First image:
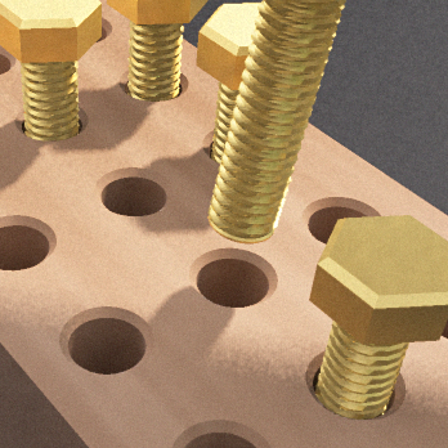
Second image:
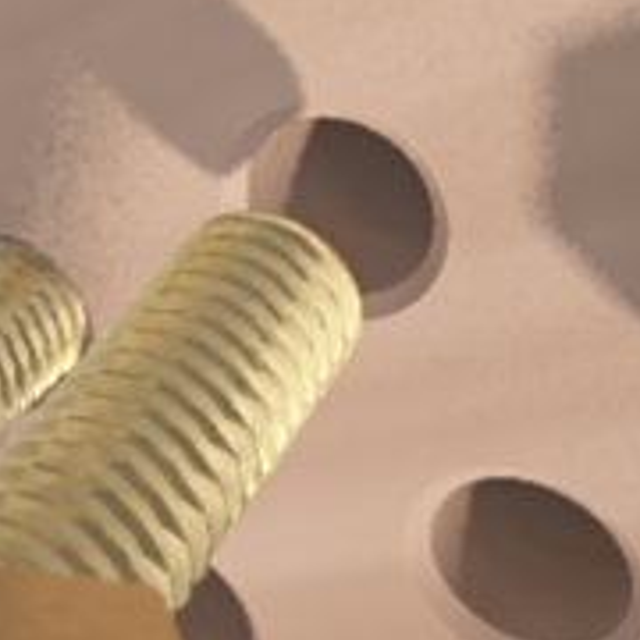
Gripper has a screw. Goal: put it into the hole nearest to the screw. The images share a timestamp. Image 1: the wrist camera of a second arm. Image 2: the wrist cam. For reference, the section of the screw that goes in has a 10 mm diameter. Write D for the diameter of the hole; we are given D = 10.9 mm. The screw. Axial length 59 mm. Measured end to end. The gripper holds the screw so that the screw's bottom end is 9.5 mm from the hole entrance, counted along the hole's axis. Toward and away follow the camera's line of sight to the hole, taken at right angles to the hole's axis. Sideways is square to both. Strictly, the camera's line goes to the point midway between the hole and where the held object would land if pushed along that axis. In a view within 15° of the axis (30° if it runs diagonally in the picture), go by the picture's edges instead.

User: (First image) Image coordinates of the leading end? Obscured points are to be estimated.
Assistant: [240, 223]
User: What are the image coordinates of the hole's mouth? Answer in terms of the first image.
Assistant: [233, 276]
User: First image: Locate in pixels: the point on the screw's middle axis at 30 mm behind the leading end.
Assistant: [296, 22]
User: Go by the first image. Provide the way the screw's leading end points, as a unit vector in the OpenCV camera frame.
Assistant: [-0.13, 0.70, 0.70]
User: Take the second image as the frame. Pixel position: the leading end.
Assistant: [270, 289]
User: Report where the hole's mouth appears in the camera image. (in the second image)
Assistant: [329, 214]
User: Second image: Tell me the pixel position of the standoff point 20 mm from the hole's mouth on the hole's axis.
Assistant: [163, 373]
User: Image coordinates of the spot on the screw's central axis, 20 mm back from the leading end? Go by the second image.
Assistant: [87, 529]
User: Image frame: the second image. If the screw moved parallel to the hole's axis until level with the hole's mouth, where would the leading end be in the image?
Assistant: [341, 220]
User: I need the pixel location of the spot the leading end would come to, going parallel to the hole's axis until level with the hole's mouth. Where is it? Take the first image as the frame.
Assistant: [233, 273]
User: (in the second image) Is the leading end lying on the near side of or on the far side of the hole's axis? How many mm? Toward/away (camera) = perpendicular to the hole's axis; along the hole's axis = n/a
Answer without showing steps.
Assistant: near side, 0.3 mm
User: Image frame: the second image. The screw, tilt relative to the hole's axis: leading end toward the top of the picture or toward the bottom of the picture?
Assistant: up
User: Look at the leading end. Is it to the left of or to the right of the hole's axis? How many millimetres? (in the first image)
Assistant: 0.0 mm
